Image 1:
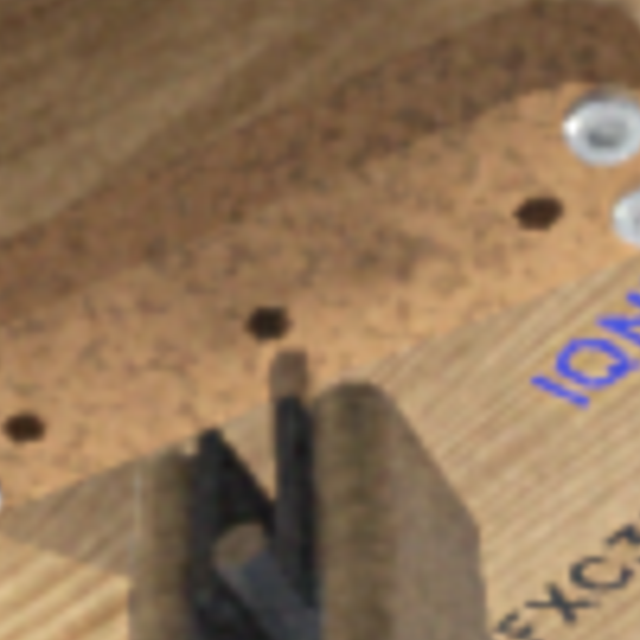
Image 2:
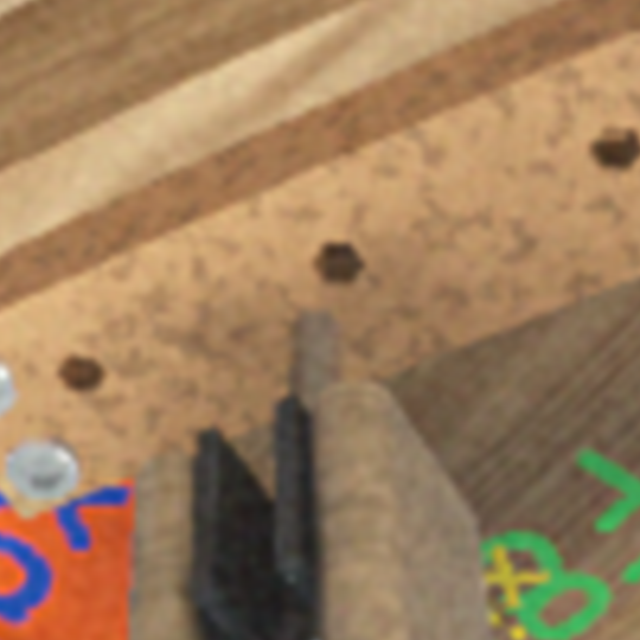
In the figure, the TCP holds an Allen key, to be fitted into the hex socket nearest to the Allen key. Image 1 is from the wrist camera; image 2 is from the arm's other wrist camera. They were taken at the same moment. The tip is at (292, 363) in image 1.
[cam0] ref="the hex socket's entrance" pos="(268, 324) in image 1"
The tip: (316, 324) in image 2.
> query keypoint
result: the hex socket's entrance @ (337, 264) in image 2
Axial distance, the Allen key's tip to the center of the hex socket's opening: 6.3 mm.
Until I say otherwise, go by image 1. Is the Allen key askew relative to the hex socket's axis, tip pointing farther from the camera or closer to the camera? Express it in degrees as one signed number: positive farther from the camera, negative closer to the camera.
+10.3
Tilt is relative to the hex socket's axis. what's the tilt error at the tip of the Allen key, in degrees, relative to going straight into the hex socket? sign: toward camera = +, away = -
-10.3°
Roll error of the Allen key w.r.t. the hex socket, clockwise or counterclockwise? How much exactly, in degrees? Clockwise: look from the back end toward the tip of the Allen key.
Unclear from this view: probably between 27.0° clockwise and 8.0° counterclockwise. A closer look or another angle would help.
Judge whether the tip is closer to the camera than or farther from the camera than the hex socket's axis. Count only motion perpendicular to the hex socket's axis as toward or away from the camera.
Closer
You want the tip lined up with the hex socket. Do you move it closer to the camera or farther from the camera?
Farther
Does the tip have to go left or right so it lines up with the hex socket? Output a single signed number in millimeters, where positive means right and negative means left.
-1.7
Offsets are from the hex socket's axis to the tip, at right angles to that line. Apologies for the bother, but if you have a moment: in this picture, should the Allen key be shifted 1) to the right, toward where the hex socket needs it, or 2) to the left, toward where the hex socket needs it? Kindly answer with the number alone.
2
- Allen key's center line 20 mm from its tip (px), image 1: (308, 525)
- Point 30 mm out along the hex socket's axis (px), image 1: (294, 610)
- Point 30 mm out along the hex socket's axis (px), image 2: (330, 492)
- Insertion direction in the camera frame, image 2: [0.06, -0.66, 0.75]
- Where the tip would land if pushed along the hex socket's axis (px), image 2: (318, 281)
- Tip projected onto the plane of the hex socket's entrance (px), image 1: (287, 309)
